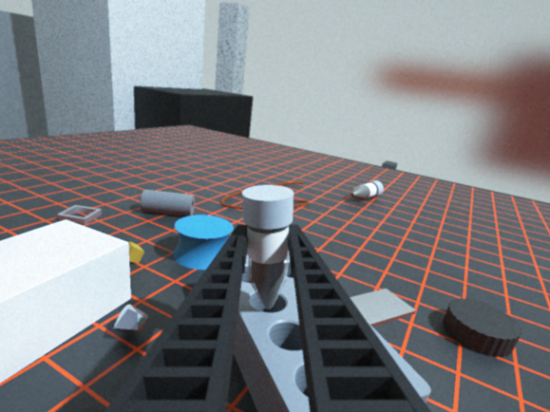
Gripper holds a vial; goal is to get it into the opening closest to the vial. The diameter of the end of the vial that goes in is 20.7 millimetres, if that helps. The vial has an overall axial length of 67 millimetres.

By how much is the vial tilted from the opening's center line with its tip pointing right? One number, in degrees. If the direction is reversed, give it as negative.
7

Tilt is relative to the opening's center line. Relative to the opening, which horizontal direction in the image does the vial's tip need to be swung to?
Left

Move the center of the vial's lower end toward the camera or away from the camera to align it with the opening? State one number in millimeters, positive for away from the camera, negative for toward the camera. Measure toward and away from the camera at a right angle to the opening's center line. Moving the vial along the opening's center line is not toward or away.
10

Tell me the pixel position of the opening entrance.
(267, 300)

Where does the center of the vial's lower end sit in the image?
(267, 306)

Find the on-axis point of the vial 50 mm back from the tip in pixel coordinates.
(267, 224)

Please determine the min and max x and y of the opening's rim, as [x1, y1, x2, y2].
[249, 289, 286, 311]

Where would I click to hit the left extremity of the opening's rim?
(249, 297)

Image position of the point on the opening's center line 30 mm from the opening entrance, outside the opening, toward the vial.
(274, 255)

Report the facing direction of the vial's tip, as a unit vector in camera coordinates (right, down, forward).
[0.00, 0.92, 0.39]

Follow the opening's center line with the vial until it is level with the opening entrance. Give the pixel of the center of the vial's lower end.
(267, 310)

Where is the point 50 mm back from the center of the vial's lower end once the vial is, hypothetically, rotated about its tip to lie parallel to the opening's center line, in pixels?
(279, 224)

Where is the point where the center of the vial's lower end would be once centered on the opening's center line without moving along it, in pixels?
(268, 296)
